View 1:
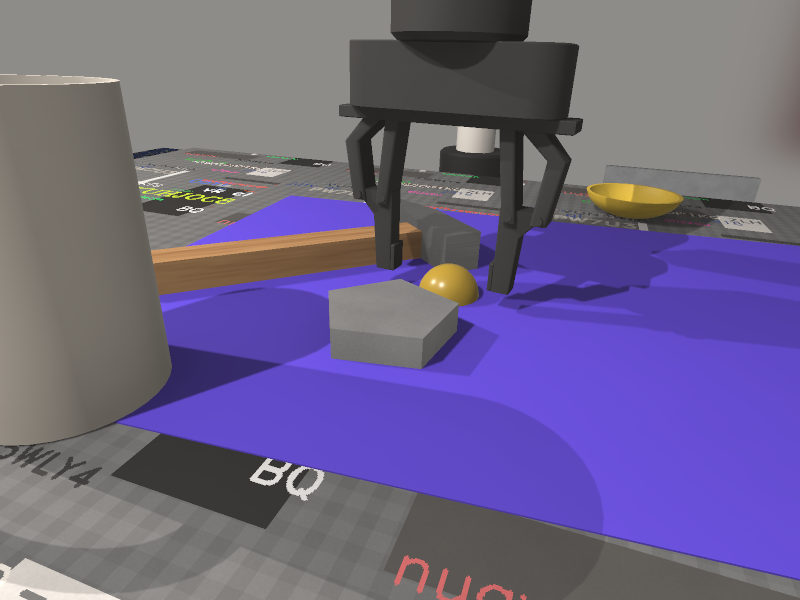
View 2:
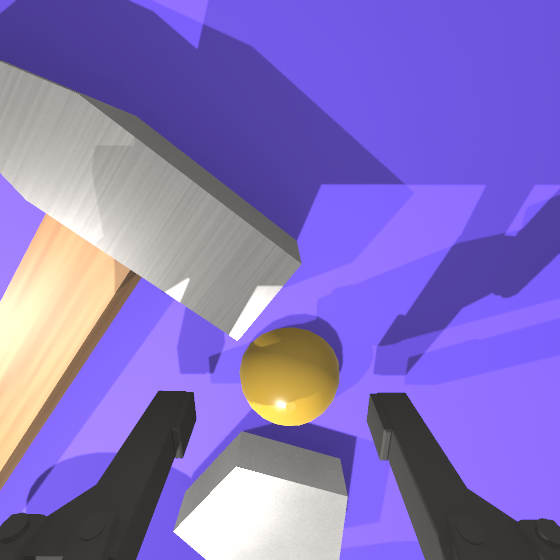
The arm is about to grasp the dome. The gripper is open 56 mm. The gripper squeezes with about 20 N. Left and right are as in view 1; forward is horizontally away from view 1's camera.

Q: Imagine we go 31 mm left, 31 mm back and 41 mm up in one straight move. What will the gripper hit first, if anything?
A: Nothing
